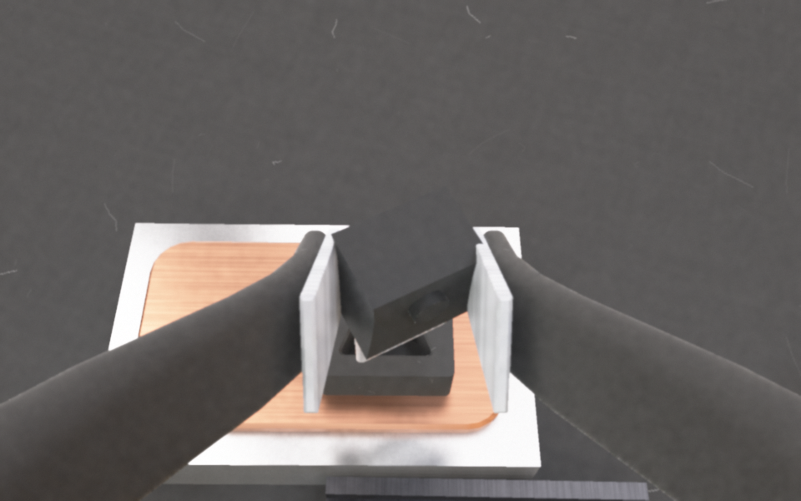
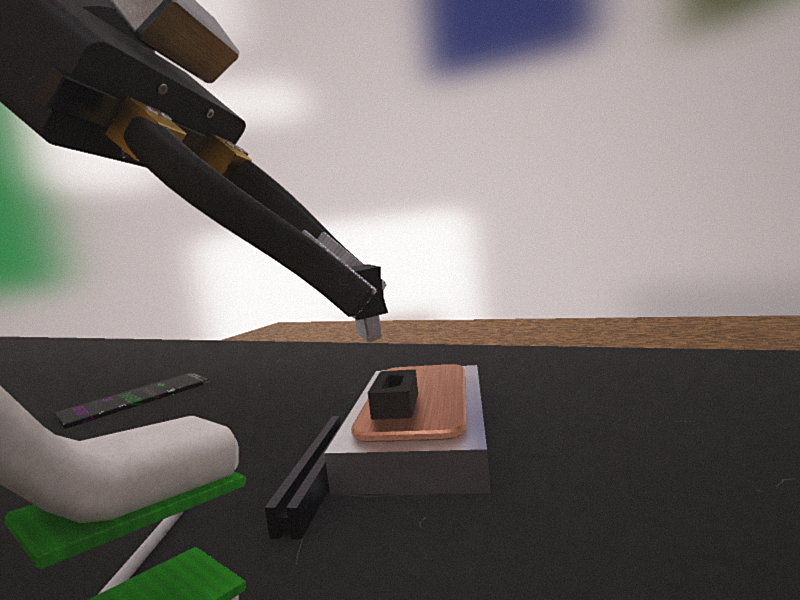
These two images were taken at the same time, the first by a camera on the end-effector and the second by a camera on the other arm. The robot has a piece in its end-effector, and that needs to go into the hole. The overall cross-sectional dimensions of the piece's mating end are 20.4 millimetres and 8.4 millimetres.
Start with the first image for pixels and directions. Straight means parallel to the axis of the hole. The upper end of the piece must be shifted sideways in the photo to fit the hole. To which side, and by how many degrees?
Left, 4°
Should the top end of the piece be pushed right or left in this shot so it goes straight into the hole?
Left.
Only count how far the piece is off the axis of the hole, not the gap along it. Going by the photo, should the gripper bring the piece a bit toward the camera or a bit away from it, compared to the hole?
A bit away from the camera, 8.2 mm.
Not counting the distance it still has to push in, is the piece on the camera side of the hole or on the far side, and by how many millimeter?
On the camera side, 8.2 mm.
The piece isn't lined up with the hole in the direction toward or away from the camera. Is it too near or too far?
Too near
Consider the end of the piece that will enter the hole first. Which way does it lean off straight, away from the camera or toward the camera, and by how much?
Away from the camera, 2°
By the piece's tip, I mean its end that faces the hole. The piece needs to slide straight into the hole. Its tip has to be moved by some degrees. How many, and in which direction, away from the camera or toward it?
2 degrees, toward the camera.
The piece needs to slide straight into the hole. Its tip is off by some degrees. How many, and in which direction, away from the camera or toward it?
2 degrees, away from the camera.
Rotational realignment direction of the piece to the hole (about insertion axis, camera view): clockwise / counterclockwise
clockwise
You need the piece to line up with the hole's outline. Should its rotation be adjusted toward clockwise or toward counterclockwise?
It should be adjusted toward clockwise.
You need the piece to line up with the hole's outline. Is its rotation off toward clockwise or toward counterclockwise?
It's off toward counterclockwise.
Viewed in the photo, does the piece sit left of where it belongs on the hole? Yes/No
No
